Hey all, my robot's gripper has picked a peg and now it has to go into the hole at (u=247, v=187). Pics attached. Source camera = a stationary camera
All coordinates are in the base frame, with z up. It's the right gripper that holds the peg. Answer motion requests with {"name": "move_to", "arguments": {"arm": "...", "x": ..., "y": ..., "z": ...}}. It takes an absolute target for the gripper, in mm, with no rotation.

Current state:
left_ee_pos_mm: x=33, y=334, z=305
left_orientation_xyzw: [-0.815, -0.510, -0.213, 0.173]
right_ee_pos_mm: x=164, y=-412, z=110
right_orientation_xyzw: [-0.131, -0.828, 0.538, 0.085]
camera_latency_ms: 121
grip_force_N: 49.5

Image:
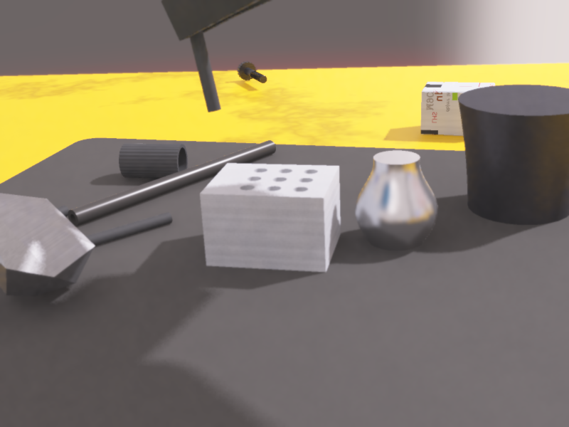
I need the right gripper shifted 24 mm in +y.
{"name": "move_to", "arguments": {"arm": "right", "x": 164, "y": -388, "z": 110}}
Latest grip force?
49.5 N
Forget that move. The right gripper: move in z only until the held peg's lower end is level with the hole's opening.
{"name": "move_to", "arguments": {"arm": "right", "x": 164, "y": -412, "z": 82}}
